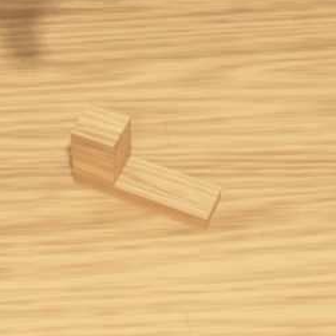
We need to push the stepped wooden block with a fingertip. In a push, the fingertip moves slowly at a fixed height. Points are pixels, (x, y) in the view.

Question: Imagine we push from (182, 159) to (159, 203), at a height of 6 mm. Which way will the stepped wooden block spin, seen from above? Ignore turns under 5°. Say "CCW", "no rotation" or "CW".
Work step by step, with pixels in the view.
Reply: In the view, it goes mostly down.
The center of mass is at (125, 165). Projected to the push's height, it's at (125, 178).
The push's line passes right of the center of mass.
Pushing down, right of the center of mass, turns it clockwise.
Answer: CW
